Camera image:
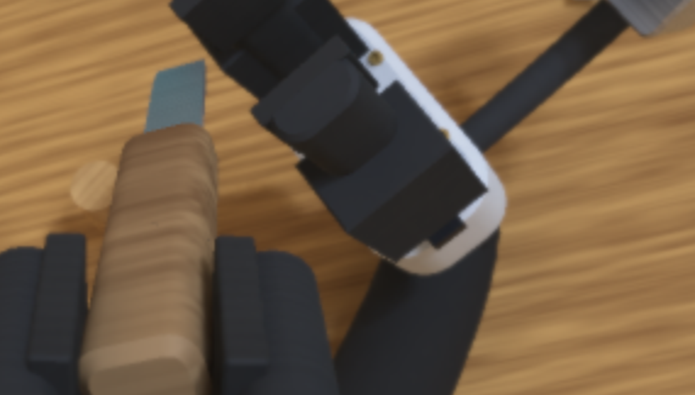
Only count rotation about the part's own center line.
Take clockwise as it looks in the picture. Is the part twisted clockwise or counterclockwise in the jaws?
counterclockwise

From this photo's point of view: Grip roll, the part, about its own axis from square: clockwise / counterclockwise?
counterclockwise

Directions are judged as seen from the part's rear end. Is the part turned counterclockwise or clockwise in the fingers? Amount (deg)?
18 degrees counterclockwise
